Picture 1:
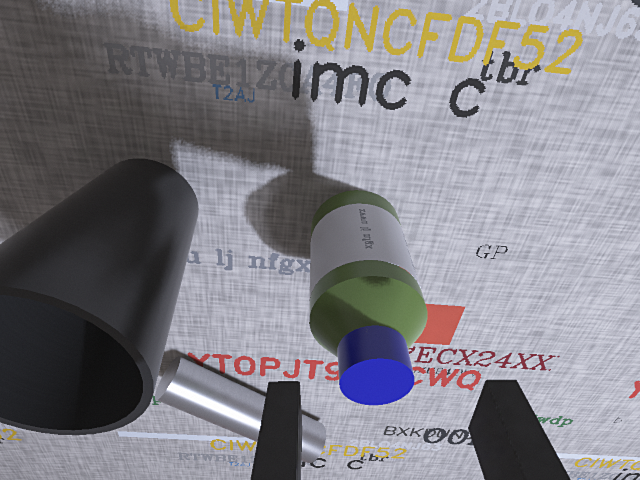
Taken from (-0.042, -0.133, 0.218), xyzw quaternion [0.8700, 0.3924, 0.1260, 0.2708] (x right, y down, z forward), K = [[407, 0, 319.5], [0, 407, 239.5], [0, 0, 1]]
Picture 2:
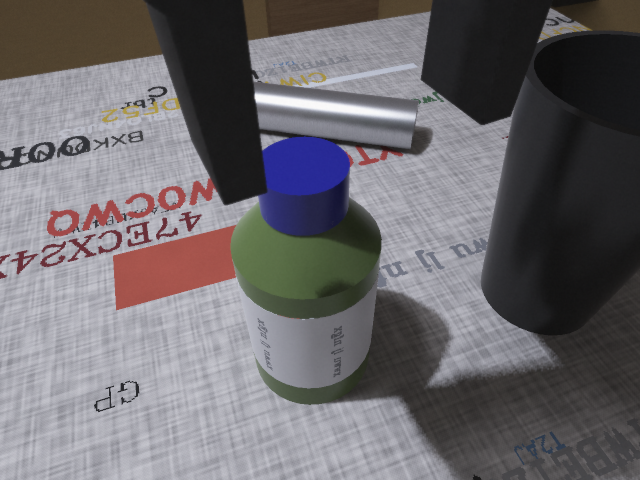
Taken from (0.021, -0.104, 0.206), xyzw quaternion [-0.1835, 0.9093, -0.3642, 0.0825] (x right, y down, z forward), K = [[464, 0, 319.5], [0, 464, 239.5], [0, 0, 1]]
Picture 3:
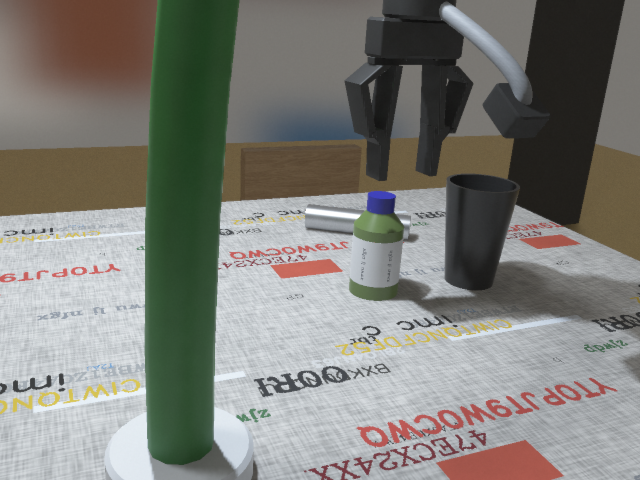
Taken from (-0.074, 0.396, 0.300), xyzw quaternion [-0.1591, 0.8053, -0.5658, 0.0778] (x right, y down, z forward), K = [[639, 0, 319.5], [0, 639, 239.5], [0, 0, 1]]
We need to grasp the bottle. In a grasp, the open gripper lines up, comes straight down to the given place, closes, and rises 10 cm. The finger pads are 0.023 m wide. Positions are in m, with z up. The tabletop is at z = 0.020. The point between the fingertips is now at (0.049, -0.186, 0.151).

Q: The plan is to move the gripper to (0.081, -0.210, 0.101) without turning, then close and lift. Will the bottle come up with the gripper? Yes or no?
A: Yes

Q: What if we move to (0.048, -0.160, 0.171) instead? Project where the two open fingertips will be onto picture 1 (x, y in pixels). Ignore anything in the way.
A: (382, 442) and (611, 440)

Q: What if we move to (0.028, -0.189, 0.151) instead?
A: (239, 376) and (427, 375)

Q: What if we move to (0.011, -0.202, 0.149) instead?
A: (155, 360) and (345, 358)

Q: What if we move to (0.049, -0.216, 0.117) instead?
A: (246, 355) and (376, 354)
